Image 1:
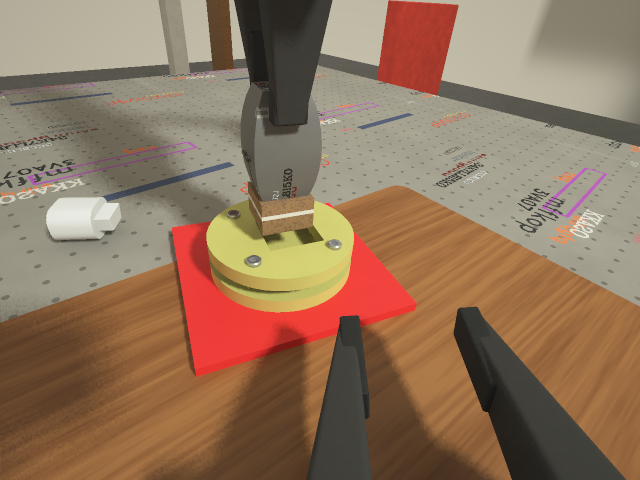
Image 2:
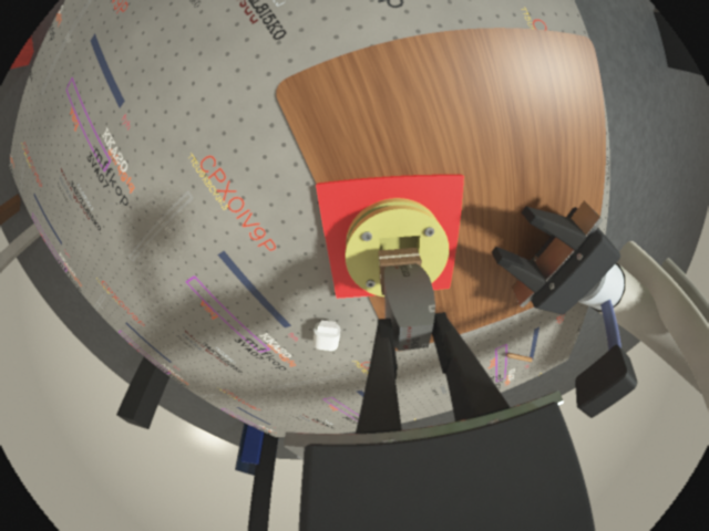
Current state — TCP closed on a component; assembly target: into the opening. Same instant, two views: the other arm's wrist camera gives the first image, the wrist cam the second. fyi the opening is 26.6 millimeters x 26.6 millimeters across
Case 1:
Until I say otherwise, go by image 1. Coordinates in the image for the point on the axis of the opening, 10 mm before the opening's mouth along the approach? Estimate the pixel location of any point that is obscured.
(288, 212)

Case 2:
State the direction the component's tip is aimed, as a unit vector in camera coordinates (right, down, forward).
[-0.06, 0.82, 0.57]

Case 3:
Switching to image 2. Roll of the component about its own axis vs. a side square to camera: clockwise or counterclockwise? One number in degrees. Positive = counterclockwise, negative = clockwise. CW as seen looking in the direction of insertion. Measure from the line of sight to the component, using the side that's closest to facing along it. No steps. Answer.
-12

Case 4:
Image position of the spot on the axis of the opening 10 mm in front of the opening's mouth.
(402, 262)

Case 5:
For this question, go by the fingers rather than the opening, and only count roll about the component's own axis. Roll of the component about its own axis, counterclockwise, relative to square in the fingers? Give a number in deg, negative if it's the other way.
0

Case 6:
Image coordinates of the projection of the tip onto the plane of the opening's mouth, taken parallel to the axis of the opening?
(396, 258)

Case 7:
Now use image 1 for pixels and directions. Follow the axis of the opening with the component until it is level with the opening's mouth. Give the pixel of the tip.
(280, 228)

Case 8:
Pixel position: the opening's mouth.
(288, 230)

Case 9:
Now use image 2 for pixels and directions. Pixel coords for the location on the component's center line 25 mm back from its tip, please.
(403, 289)

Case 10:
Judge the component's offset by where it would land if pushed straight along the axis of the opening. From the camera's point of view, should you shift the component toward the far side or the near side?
The near side

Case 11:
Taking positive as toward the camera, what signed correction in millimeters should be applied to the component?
+3 mm

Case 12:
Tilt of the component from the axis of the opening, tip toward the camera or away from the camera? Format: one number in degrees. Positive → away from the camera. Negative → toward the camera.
0

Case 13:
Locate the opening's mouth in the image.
(399, 254)

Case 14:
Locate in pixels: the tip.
(397, 263)

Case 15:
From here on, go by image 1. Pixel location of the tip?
(280, 218)

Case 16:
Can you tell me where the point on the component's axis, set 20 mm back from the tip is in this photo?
(280, 181)

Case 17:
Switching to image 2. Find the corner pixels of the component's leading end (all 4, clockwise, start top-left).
(379, 250), (415, 247), (413, 276), (380, 279)

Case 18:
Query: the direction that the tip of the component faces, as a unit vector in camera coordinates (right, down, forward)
[-0.01, -0.58, 0.82]
